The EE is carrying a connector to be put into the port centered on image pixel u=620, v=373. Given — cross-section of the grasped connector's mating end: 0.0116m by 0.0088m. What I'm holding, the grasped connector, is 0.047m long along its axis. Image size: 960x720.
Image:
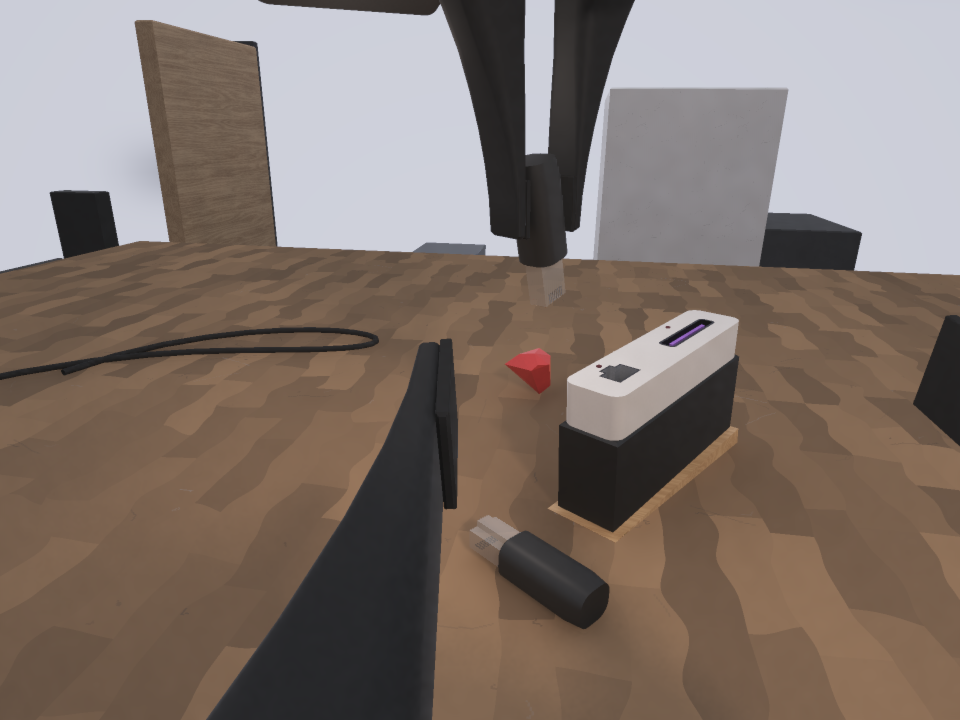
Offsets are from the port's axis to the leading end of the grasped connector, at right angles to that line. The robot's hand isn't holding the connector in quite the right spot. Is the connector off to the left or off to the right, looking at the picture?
It's off to the left.
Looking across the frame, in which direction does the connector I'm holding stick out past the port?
To the left.
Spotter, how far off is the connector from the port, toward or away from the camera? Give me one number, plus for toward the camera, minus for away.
-1.8 mm
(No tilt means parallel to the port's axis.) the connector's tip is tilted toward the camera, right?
no
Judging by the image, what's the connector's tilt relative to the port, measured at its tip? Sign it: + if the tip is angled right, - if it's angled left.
5°
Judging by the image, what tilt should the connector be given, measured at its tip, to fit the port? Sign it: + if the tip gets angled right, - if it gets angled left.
-5°
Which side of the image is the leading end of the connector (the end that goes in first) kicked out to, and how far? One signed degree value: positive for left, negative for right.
-5°
